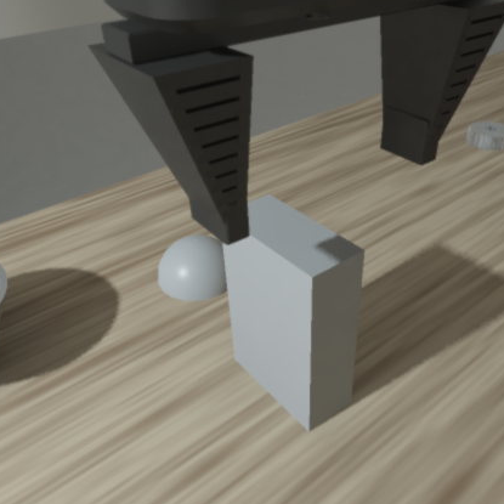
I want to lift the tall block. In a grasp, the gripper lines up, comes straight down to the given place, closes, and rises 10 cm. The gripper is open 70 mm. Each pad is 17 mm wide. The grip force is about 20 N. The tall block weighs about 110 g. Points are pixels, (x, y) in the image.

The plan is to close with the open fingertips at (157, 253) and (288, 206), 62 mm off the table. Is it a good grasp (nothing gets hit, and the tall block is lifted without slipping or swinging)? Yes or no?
No
